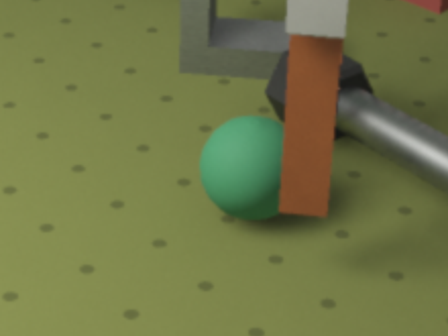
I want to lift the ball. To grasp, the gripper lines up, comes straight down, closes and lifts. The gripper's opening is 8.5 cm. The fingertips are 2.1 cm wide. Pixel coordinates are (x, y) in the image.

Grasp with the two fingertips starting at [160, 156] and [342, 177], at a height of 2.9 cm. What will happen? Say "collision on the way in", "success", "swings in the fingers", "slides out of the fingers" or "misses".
success
